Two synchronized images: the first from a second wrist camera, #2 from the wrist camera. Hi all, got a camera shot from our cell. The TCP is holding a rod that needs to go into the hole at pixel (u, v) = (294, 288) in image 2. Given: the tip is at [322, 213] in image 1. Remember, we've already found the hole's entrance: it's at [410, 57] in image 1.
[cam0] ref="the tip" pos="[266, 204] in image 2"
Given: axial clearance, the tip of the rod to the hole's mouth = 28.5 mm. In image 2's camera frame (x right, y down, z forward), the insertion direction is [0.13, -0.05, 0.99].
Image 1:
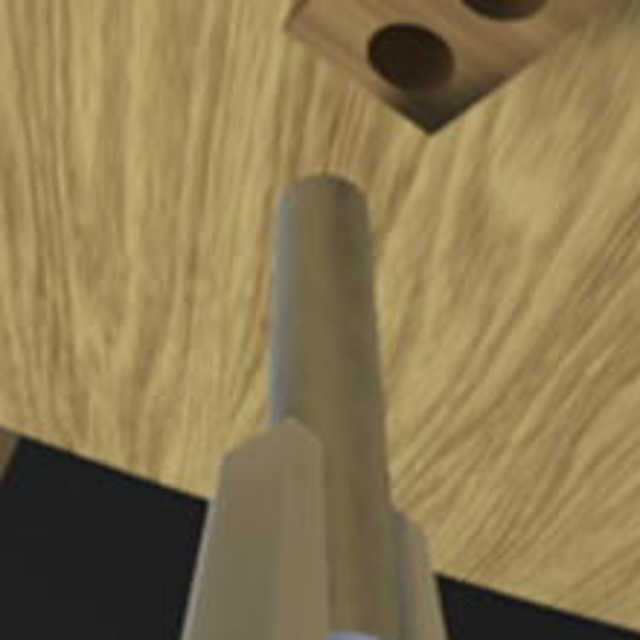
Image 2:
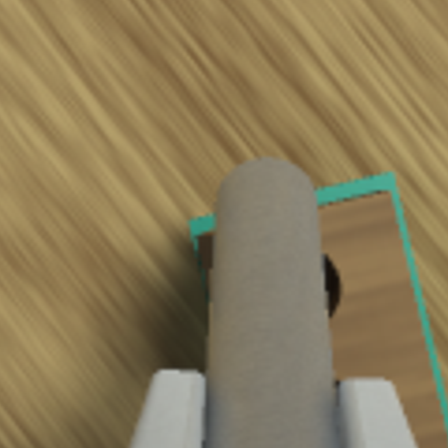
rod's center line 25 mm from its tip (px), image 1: [324, 302]
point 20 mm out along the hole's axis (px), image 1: [384, 134]
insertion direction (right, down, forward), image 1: [0.27, -0.80, 0.53]
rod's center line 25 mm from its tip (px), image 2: [267, 272]
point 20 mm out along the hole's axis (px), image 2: [294, 297]
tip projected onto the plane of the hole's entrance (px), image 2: [270, 201]
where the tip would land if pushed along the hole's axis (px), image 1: [362, 102]

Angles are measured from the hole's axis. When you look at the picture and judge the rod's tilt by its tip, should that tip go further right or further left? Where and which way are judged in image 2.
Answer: The tip should go further right.

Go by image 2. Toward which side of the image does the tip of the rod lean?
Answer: Left

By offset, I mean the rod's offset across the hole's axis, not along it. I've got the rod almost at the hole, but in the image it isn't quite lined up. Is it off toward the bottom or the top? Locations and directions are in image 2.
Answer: top

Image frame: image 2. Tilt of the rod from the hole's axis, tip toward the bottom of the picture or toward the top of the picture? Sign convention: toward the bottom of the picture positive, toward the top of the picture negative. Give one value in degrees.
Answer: -23

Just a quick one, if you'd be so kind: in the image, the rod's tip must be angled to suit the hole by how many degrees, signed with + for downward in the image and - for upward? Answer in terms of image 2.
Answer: +23°
